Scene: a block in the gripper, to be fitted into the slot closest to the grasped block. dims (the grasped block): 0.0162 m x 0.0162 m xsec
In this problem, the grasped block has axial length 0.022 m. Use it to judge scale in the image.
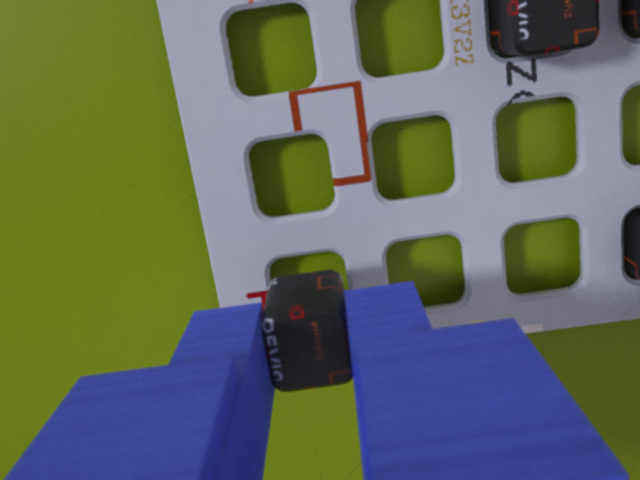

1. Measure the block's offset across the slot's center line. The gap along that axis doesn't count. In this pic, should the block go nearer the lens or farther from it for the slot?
Farther
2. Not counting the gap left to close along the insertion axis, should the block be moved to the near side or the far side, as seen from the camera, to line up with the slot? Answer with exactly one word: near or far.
far
